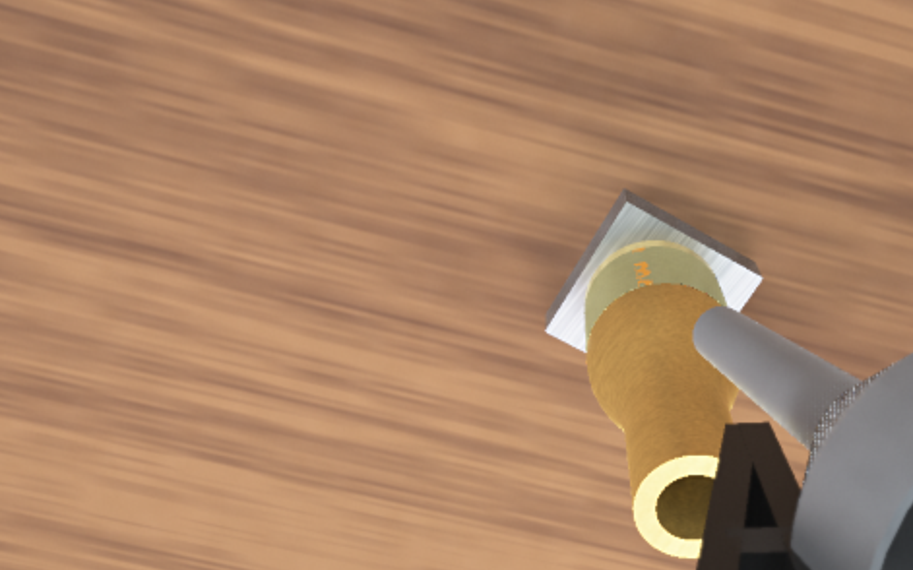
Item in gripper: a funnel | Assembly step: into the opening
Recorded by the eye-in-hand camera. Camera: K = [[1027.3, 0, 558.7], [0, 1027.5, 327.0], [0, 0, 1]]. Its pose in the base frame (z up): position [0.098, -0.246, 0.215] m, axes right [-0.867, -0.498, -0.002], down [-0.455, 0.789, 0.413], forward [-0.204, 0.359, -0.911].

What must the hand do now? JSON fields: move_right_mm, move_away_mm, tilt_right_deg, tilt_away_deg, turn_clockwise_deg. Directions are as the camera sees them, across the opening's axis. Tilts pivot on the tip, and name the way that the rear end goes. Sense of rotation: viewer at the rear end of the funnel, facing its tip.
{"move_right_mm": -9.3, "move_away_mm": 30.0, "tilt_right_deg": -16, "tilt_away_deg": 4, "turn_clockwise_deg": 0}

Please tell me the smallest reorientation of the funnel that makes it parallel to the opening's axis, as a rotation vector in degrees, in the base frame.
[-14, 8, 0]

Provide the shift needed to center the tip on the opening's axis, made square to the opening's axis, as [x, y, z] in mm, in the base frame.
[-14.9, 27.6, 0.0]

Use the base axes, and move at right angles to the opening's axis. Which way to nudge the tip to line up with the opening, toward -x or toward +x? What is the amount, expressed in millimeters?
-x, 15 mm

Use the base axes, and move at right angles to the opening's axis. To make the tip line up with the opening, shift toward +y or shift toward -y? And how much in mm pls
+y, 28 mm

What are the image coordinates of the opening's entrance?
[694, 508]

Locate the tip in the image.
[719, 333]

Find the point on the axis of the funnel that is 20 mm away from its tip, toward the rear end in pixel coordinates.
[787, 382]

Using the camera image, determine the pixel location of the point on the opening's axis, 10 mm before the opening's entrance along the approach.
[703, 548]

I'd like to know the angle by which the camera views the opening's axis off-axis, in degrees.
35.0°

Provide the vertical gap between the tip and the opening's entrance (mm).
6 mm

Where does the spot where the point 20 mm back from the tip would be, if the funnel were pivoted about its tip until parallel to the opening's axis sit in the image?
[743, 406]

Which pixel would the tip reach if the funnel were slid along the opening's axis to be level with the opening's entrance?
[713, 315]

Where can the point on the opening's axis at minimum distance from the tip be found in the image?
[699, 530]
